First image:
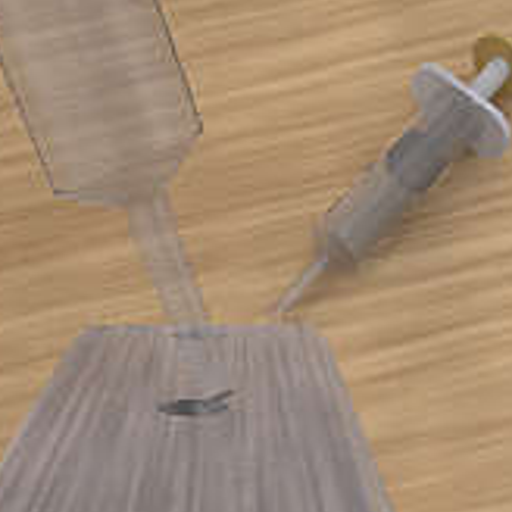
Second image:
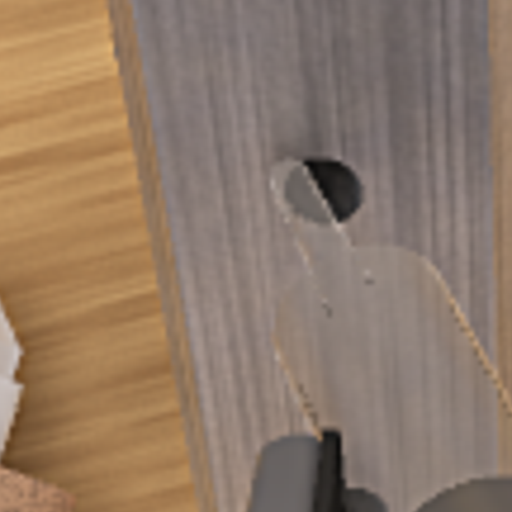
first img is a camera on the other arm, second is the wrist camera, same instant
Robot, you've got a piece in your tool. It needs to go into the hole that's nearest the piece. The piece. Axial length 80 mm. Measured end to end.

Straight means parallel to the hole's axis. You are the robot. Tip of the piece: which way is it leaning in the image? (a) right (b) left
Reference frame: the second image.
b
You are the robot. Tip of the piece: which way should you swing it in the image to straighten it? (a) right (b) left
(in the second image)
a
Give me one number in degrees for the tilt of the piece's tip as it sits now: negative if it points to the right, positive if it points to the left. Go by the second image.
+20°
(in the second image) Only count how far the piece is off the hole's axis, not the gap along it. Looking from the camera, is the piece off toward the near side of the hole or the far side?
Near side
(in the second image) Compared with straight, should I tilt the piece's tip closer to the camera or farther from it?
Closer to the camera.
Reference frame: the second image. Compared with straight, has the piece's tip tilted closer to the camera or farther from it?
Farther from the camera.
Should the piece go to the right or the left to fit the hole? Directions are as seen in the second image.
It should go to the right.
